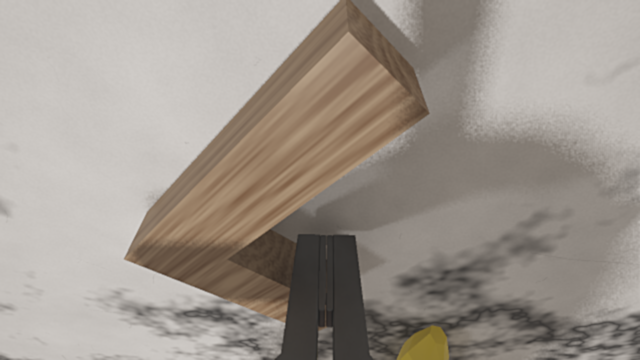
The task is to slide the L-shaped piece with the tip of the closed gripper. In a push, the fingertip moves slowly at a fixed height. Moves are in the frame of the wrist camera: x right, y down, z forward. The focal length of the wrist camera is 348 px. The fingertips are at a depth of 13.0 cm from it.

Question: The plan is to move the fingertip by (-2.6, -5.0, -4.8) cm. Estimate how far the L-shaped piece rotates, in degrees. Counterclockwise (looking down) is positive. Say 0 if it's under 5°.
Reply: 27
